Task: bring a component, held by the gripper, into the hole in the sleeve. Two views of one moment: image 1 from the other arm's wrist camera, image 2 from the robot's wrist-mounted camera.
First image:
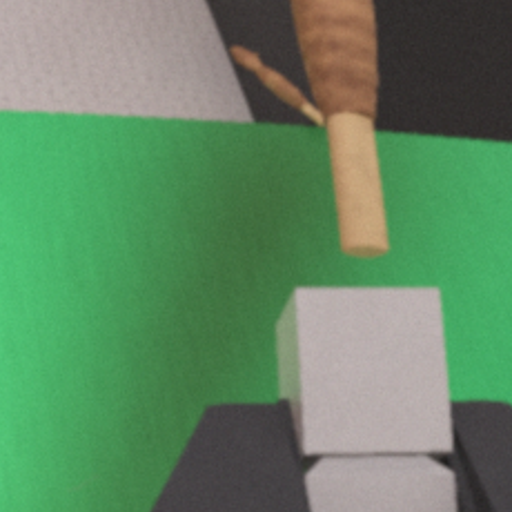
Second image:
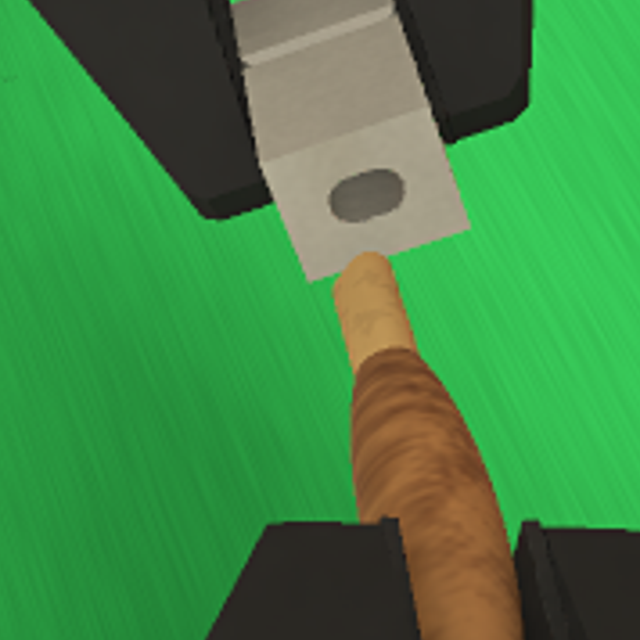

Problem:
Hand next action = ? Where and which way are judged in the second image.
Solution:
Swing the component's back end 4.1° to the far side, pivoting on its tip. Twist it 36.5° clockwise, as seen from its back end. Shift the component 1.6 mm right and 2.3 mm to the near side. Then slide it straight in.
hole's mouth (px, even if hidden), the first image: (354, 307)
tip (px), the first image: (365, 251)
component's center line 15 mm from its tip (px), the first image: (343, 81)
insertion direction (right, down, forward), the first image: [-0.01, 0.97, -0.26]
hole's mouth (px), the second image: (367, 196)
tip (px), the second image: (361, 279)
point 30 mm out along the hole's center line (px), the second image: (442, 512)
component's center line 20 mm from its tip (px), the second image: (415, 469)
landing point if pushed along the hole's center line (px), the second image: (350, 231)
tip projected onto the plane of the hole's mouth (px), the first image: (370, 315)
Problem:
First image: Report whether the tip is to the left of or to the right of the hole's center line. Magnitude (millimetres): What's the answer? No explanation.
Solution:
right, 1.2 mm
